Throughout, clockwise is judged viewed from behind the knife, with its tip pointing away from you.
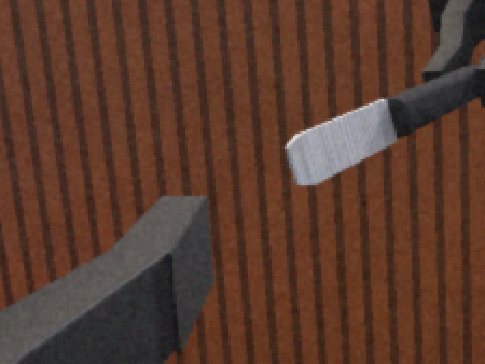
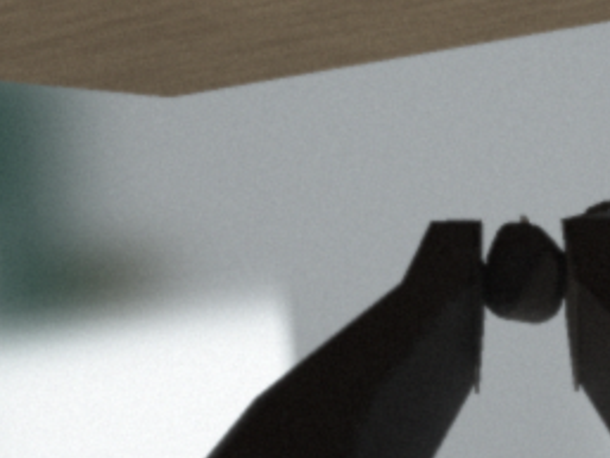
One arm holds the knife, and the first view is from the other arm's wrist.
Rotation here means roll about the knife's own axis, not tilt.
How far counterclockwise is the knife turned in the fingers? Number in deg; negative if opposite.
-10
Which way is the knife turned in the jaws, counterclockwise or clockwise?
Clockwise
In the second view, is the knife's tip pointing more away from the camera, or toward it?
Away
